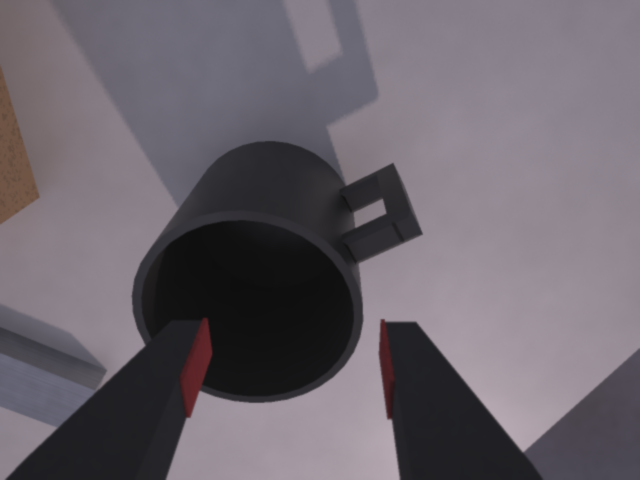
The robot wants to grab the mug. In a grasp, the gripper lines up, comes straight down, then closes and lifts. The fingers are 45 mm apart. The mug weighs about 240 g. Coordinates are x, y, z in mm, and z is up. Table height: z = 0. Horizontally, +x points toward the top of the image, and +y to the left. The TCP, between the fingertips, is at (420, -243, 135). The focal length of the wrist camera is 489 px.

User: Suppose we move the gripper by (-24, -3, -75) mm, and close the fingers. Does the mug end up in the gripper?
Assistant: Yes
